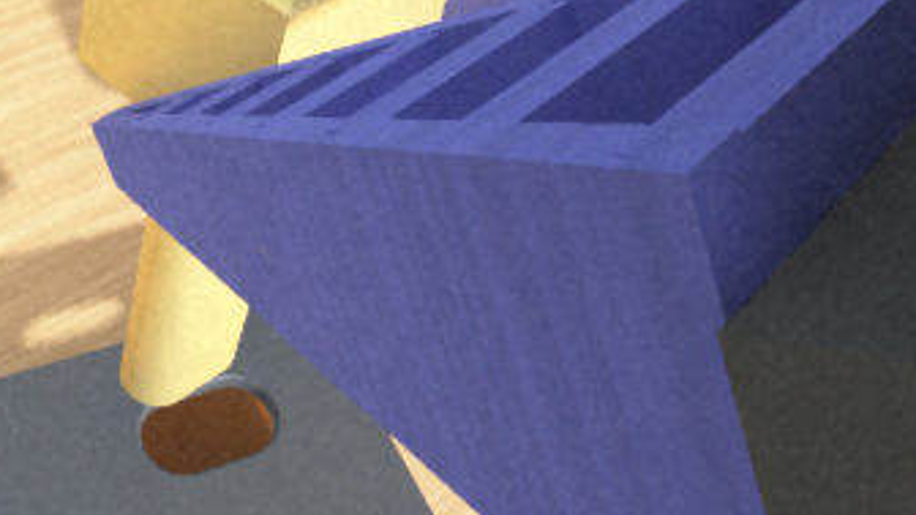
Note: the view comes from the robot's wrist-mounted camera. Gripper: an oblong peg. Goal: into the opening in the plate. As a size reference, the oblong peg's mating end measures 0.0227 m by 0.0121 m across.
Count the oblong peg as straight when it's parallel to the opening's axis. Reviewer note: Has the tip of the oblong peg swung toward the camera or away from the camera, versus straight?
The tip has swung 9° toward the camera.
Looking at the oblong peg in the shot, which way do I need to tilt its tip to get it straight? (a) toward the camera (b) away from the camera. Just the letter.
b
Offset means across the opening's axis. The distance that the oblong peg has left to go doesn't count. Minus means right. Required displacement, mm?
-8.1 mm
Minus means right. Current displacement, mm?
8.1 mm
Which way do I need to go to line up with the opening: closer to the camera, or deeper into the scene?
Closer to the camera.
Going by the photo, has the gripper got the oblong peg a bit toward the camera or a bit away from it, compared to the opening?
A bit away from the camera, 1.8 mm.
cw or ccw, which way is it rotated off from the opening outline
ccw
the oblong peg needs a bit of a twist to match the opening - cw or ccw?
cw
